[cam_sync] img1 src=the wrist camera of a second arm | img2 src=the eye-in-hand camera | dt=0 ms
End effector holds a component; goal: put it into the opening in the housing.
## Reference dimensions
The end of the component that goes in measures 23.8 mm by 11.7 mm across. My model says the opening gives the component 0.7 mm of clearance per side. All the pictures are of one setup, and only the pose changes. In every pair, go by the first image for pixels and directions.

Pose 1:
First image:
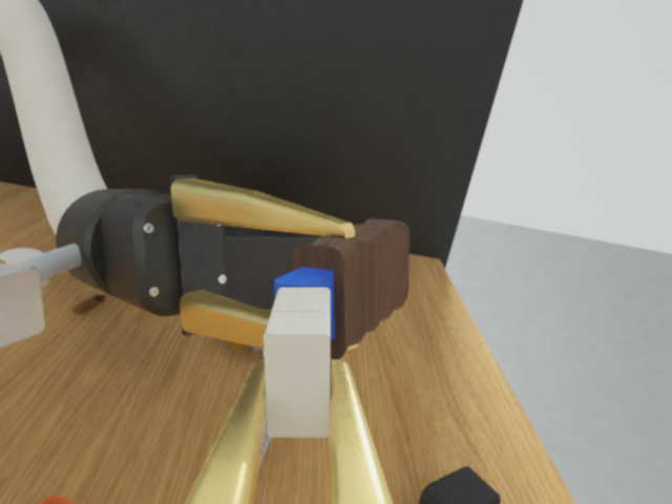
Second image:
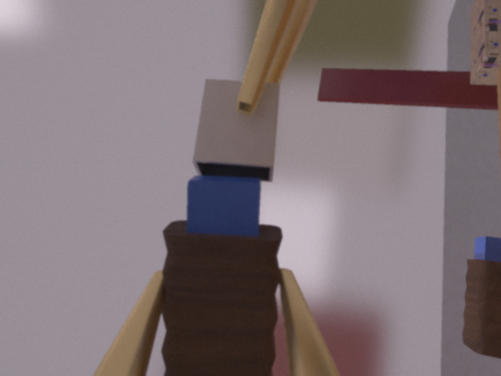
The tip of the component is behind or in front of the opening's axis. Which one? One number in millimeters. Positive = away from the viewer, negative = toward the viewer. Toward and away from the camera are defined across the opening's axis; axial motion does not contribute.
-1.1
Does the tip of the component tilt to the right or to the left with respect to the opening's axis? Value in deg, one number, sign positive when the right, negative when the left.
-28

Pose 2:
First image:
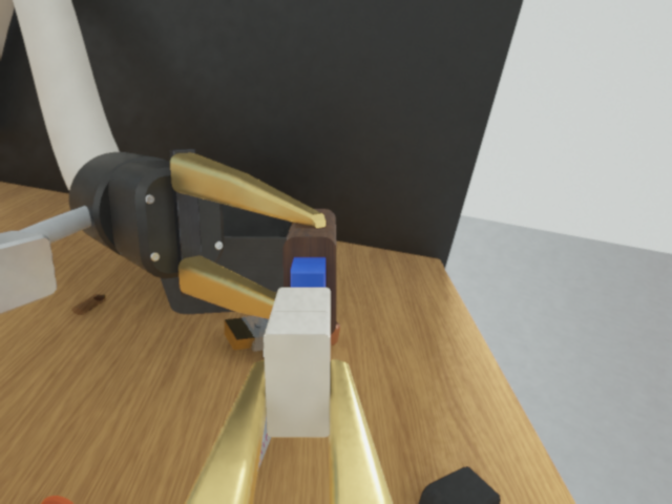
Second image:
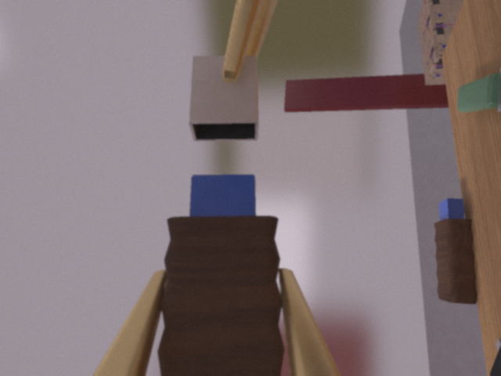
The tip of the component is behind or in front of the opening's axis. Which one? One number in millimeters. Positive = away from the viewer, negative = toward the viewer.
0.0
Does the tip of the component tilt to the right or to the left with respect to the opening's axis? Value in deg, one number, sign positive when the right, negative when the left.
0
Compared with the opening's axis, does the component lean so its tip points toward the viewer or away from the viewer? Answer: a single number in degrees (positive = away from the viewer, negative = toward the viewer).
0

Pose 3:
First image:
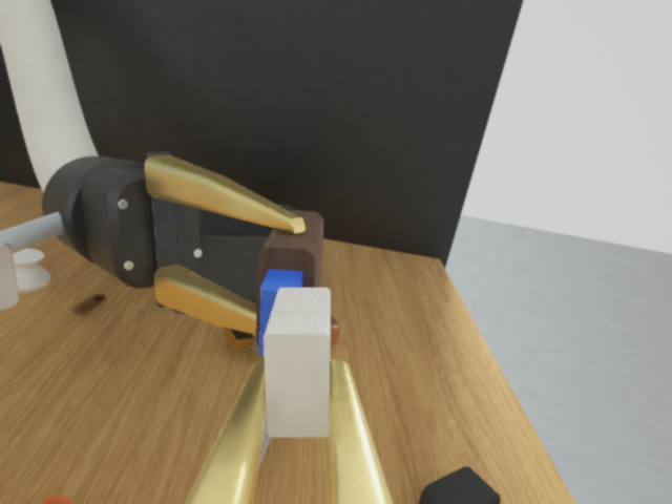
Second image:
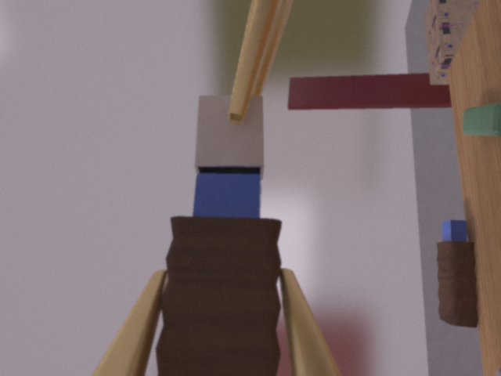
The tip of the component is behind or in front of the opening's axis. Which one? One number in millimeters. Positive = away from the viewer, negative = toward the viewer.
2.2
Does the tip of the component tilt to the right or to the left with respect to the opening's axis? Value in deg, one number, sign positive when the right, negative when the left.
-1
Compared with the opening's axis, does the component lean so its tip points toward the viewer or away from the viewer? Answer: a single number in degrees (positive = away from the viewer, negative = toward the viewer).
2

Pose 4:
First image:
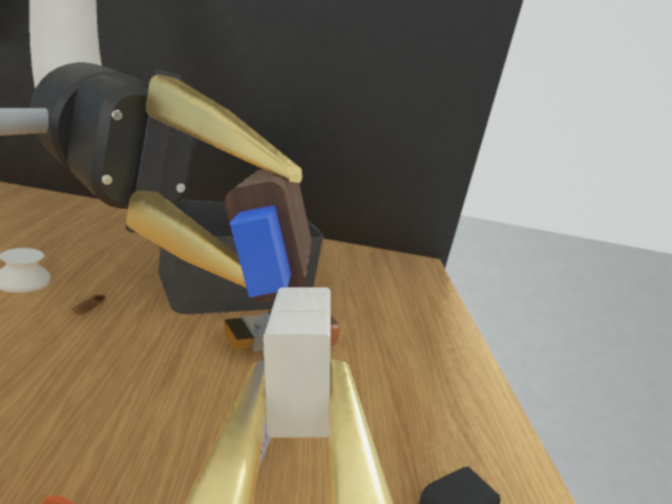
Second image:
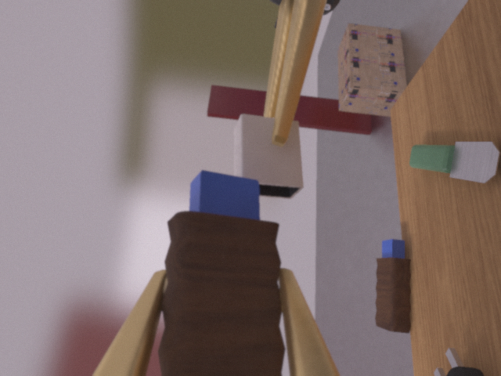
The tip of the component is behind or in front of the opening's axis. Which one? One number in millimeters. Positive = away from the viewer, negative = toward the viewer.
-17.4
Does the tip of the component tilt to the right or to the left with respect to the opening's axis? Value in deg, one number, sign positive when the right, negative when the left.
0
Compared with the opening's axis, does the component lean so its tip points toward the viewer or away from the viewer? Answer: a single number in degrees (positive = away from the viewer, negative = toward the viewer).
0

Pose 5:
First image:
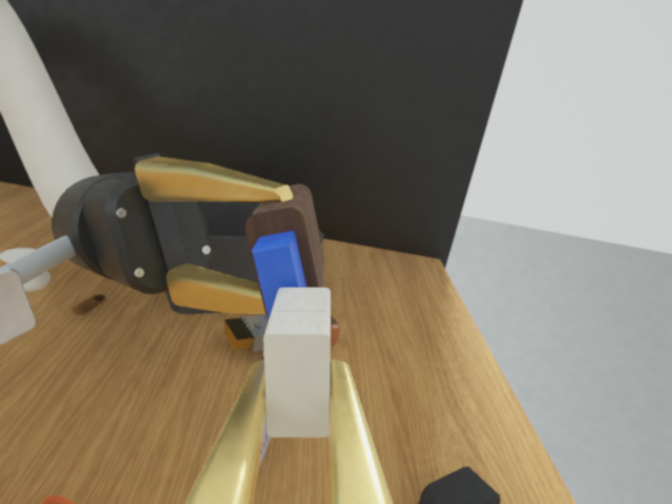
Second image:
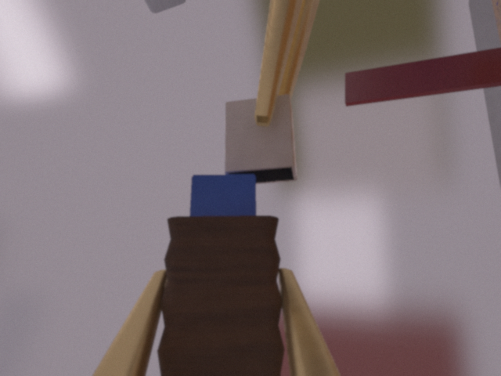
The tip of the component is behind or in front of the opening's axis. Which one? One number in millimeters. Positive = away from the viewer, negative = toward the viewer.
-11.5
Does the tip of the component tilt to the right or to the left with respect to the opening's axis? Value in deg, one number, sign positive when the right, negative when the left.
0
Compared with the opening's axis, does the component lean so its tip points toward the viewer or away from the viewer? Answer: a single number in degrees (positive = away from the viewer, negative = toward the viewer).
0
